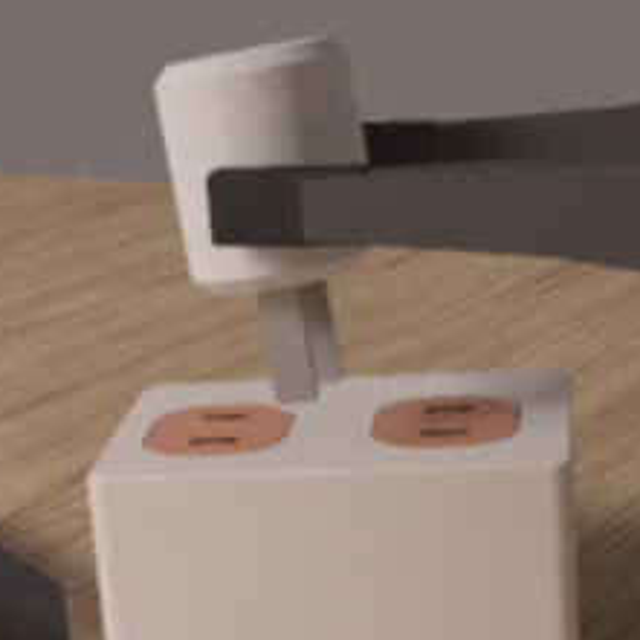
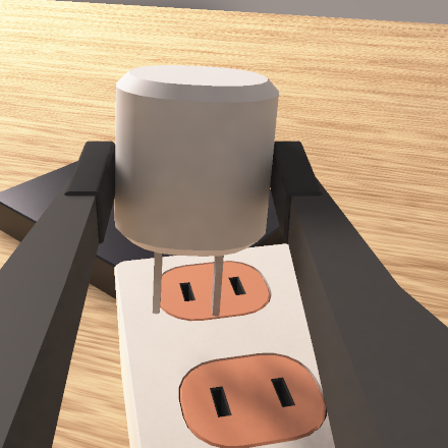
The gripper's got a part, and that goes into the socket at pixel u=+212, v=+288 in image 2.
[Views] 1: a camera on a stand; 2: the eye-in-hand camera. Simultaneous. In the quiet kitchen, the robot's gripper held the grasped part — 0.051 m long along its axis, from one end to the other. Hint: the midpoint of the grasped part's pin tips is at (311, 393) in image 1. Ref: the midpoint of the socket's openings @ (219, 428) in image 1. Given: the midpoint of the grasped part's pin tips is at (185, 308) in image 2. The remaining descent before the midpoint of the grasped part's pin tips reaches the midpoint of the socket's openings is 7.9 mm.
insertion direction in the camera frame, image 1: [0.07, 0.93, 0.35]
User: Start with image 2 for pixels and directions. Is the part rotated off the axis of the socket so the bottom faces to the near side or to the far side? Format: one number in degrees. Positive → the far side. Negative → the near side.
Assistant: -7
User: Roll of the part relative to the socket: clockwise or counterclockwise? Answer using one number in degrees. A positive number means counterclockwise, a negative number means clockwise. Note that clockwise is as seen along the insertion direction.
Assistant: -11
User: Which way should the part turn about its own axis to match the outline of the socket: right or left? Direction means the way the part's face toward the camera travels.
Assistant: right
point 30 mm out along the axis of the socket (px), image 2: (214, 180)
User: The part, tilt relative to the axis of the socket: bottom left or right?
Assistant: left
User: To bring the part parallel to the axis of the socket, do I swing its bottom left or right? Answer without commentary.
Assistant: right
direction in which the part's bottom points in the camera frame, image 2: [-0.05, 0.95, 0.32]
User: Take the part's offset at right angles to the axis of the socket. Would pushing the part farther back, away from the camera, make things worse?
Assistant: No
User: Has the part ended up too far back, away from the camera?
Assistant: No
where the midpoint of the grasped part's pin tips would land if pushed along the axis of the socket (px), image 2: (186, 336)
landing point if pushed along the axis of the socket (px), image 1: (314, 443)
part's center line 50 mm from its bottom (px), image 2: (198, 78)
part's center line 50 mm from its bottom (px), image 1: (249, 55)
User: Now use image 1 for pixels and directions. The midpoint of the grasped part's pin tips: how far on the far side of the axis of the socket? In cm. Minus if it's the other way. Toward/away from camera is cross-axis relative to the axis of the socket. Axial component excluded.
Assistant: -1.2
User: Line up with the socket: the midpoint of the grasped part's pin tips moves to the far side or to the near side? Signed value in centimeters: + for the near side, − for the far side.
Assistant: -1.2
